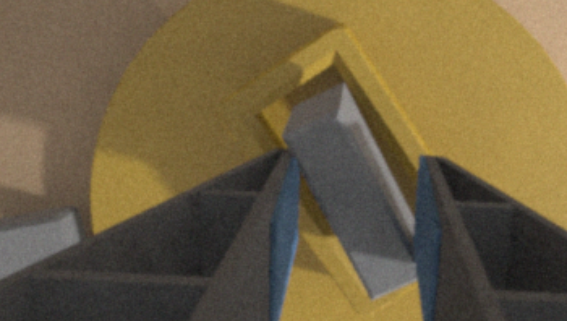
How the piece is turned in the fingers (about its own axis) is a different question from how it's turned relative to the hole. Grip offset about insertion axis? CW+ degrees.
-29°
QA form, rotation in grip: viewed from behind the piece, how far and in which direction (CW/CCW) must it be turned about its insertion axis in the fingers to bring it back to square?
29° CW
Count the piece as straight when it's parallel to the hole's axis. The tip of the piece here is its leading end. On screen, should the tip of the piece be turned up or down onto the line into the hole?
down
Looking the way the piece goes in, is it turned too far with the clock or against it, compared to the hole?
With it
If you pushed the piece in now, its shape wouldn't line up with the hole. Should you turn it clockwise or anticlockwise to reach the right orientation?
Turn it anticlockwise.
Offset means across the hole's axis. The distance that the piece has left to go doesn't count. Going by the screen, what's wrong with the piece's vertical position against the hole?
It's high
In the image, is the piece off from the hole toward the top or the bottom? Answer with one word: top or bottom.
top
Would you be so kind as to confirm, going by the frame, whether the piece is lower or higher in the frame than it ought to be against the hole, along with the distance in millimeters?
Higher, 2.2 mm
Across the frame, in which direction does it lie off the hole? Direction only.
right
